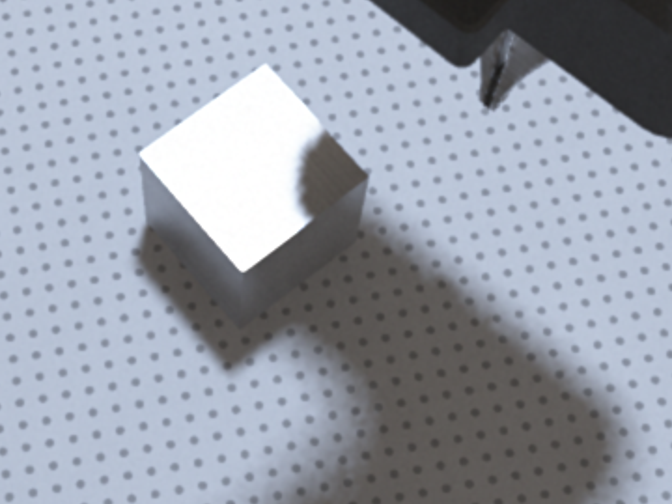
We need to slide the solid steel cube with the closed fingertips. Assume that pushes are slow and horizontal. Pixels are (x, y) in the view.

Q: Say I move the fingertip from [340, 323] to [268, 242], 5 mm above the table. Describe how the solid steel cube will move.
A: It slides along with almost no turn.
